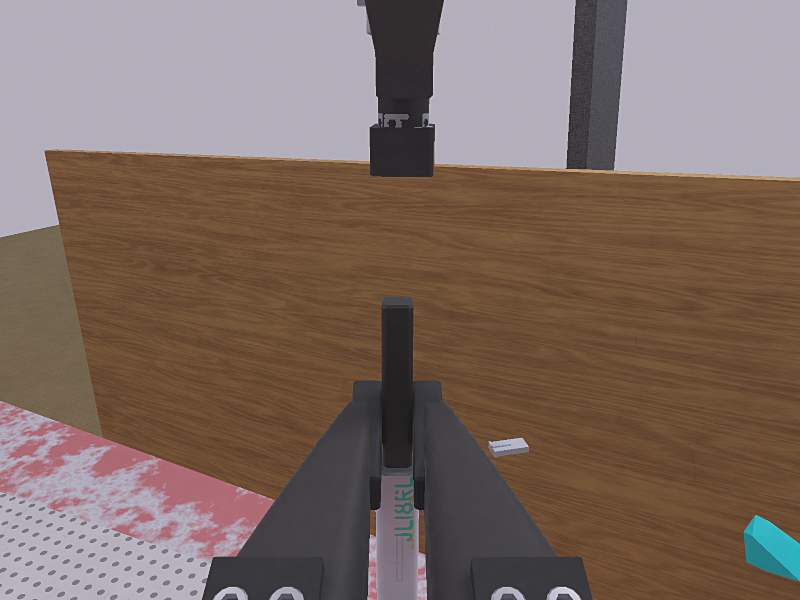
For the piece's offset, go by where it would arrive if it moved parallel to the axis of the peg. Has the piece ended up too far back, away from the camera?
Yes
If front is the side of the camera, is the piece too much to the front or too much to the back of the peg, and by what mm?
Too much to the back, 2.4 mm.
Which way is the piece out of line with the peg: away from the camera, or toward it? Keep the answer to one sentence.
It is out of line away from the camera.
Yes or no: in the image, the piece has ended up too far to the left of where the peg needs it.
No
